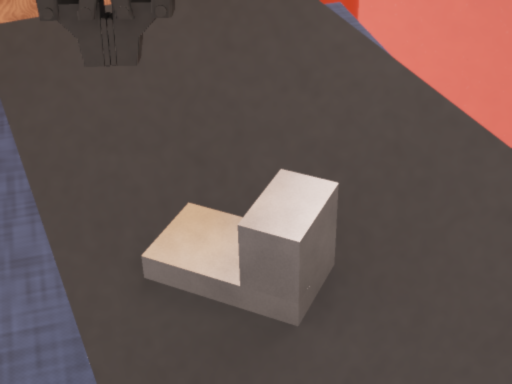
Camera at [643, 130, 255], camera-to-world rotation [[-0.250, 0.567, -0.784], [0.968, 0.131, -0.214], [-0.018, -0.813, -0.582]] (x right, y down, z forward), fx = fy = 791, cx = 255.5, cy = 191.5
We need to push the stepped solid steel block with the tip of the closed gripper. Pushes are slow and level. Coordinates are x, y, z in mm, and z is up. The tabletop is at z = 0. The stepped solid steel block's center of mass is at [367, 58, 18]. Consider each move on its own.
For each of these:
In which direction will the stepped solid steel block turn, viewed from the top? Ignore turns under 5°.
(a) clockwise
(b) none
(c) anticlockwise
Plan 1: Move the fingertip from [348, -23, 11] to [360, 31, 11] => b
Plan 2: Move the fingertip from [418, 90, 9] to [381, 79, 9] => c
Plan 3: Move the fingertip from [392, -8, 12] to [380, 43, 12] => a
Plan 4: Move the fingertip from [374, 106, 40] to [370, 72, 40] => b
